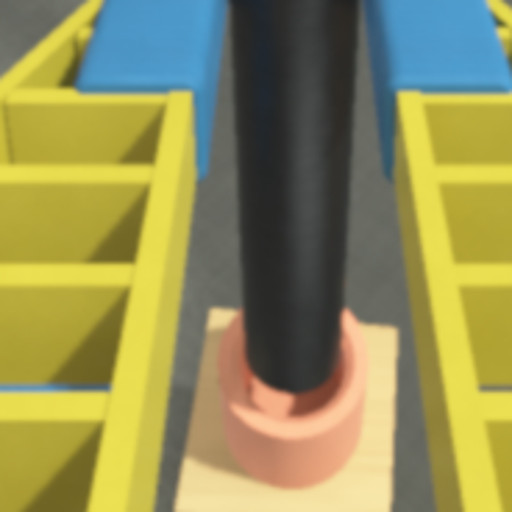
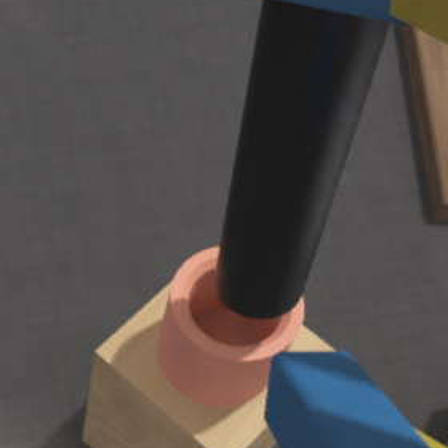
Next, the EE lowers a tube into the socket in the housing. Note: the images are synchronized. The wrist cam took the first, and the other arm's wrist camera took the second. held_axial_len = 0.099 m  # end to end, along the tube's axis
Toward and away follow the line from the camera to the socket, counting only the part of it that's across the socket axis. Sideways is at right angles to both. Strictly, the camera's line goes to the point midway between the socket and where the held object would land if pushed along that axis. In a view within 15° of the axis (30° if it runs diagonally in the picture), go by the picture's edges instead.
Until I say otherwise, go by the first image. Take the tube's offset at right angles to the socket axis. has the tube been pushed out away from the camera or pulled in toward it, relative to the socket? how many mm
pulled in toward the camera, 1.9 mm
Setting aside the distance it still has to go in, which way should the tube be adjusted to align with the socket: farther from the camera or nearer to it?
Farther
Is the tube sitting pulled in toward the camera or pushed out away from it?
Pulled in toward the camera, 1.9 mm.
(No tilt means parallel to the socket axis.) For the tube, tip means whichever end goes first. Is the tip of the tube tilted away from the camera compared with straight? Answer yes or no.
no
